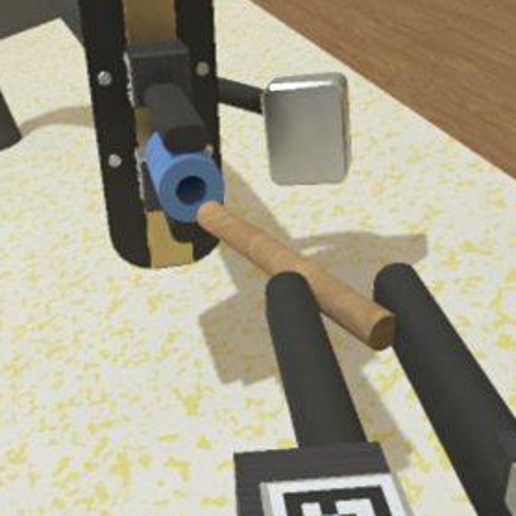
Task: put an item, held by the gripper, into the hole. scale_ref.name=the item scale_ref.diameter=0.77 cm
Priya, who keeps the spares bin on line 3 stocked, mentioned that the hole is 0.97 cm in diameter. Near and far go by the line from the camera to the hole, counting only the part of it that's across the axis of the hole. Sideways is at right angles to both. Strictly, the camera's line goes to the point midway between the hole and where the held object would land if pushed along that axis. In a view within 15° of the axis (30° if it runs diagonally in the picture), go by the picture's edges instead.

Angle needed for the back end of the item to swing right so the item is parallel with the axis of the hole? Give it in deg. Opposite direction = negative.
-16.6
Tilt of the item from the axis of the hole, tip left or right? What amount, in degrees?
left, 16.6 deg
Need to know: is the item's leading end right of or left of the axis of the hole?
right
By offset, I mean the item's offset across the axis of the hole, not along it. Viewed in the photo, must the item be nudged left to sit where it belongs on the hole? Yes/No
Yes
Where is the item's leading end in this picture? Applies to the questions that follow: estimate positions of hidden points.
[209, 214]
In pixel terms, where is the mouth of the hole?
[191, 190]
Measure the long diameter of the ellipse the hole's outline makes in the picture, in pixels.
32 px
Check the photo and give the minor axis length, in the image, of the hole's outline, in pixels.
30 px
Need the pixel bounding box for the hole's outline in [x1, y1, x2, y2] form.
[175, 175, 207, 205]
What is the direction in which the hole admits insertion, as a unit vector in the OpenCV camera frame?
[-0.17, -0.44, 0.88]
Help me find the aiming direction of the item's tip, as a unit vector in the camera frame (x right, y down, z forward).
[-0.46, -0.38, 0.81]
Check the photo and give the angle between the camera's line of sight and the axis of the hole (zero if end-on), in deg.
22.5 deg
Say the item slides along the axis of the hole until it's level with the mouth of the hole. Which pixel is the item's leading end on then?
[194, 183]
